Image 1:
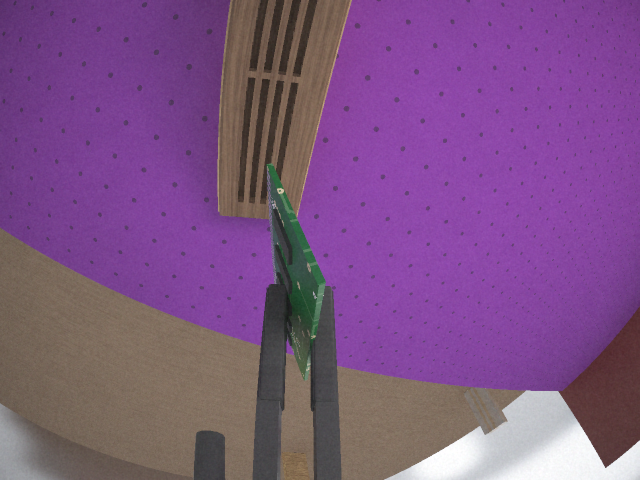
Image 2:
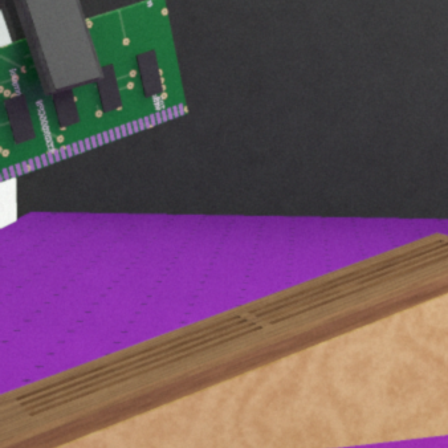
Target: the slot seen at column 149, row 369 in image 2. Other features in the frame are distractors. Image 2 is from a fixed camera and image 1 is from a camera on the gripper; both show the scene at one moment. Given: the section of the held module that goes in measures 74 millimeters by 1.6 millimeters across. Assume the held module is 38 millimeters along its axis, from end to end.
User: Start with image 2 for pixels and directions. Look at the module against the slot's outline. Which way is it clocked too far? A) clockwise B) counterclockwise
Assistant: B
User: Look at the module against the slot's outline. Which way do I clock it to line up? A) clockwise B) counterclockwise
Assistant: A
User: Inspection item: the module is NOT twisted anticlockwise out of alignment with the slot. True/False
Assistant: False
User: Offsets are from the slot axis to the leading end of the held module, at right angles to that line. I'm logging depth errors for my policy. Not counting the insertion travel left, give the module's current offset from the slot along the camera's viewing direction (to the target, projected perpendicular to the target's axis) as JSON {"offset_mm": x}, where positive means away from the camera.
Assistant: {"offset_mm": 3.4}
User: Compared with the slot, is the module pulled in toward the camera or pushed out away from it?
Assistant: Pushed out
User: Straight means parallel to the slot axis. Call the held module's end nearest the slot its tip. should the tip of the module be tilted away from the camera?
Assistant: no
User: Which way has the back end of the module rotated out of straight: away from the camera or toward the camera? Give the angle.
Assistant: Toward the camera, 15.1°
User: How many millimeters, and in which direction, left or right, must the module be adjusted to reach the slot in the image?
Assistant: 1.0 mm, right
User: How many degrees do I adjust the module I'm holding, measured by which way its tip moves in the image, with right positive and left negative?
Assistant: 3.0°
